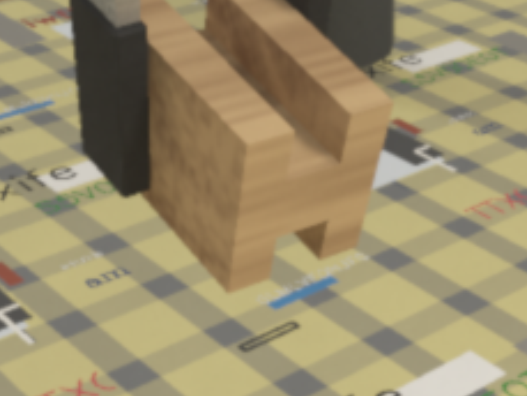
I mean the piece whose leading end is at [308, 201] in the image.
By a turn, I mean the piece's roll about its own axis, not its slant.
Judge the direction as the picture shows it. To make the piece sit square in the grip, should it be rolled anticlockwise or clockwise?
Anticlockwise
